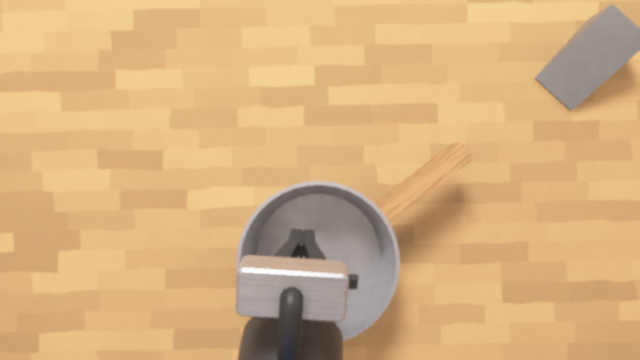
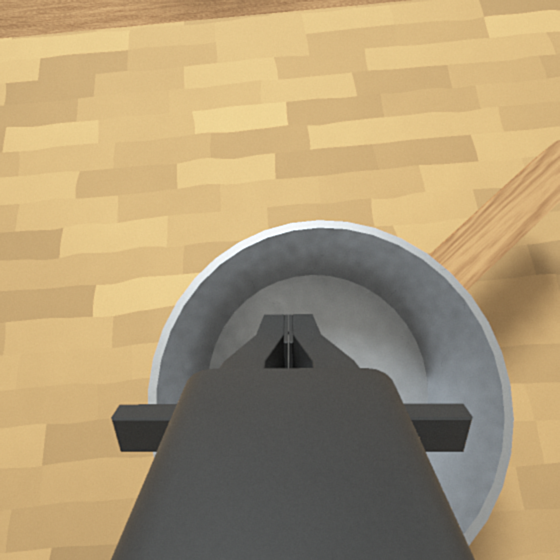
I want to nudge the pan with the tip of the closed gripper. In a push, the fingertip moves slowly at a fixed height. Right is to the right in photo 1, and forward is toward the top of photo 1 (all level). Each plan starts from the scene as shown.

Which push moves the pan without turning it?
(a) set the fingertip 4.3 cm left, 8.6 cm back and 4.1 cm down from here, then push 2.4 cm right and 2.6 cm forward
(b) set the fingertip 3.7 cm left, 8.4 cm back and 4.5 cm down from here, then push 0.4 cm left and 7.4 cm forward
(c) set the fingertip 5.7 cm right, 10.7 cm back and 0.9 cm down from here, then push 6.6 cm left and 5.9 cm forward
(a)

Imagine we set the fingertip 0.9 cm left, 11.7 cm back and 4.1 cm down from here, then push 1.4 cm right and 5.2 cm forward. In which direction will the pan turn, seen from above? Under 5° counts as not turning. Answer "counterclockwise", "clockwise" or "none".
none
